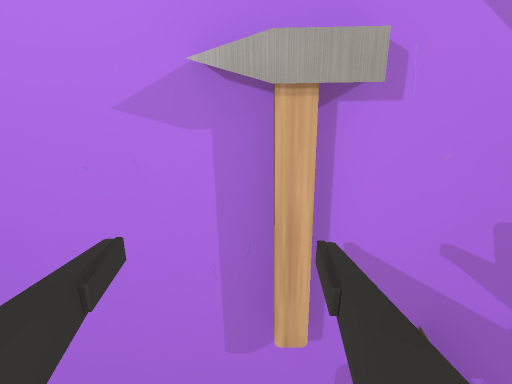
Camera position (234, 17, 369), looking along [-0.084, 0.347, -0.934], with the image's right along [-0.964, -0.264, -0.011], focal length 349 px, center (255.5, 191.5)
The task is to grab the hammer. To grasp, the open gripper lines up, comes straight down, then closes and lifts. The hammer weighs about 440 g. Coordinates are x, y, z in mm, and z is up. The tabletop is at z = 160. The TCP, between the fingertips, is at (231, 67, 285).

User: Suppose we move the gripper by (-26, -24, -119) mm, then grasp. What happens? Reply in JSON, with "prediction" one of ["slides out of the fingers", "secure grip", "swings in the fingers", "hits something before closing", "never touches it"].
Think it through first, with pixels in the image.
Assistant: Open fingertips: (250, 118) and (341, 119)
Their height above the table: 6 mm
Way in: clear.
The fingers overlap it by 13 mm from their tips.
Width at the pads: 22 mm
Once gripped, the pads press on it head-on.
Weight: about 440 g
Center of mass: (301, 77), 23 mm horizontally from the middle of where it's gripped
The pads can hold that.
Answer: {"prediction": "secure grip"}

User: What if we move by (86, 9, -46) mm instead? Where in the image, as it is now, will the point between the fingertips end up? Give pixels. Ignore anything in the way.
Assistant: (11, 153)

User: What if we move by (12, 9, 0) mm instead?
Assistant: (170, 266)

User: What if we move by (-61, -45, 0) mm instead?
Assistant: (507, 151)

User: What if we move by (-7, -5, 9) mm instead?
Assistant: (248, 260)

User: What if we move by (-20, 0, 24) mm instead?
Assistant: (300, 329)

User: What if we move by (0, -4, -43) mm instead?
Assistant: (234, 182)

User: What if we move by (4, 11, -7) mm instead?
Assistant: (199, 265)

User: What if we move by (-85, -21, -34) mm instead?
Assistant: (472, 208)
